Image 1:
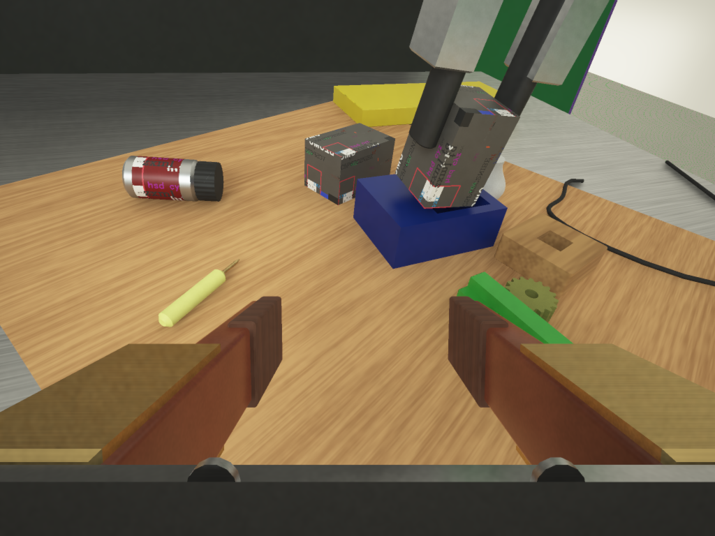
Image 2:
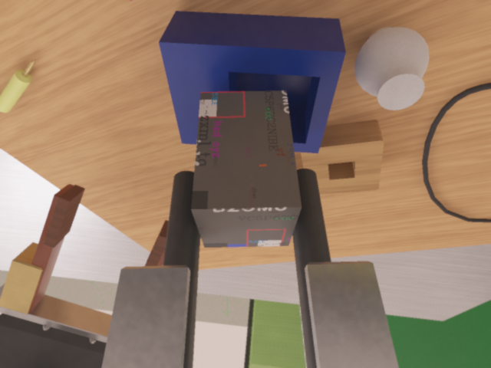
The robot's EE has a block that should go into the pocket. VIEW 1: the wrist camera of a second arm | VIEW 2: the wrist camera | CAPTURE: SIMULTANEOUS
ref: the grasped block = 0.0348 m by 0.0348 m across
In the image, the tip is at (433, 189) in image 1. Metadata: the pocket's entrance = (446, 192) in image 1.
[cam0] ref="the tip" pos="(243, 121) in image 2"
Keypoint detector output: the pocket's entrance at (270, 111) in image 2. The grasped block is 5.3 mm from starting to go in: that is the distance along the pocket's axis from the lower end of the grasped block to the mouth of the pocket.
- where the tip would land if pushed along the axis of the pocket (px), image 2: (245, 113)
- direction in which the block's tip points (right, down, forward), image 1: [-0.24, 0.72, 0.65]
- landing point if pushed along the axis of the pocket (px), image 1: (431, 197)
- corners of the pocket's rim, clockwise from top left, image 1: (404, 182), (454, 175), (490, 204), (437, 213)
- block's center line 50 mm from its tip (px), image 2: (246, 221)
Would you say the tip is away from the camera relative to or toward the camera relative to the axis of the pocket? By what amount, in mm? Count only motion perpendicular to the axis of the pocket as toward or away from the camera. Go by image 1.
toward, 9.5 mm
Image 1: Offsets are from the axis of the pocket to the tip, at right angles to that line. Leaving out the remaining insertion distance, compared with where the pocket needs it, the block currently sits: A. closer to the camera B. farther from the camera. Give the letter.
A
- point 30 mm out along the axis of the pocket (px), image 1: (458, 145)
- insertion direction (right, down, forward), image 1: [-0.09, 0.77, 0.63]
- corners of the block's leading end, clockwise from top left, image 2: (200, 91), (286, 90), (278, 144), (209, 145)
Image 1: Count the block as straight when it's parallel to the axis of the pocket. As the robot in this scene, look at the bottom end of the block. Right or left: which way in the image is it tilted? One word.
left
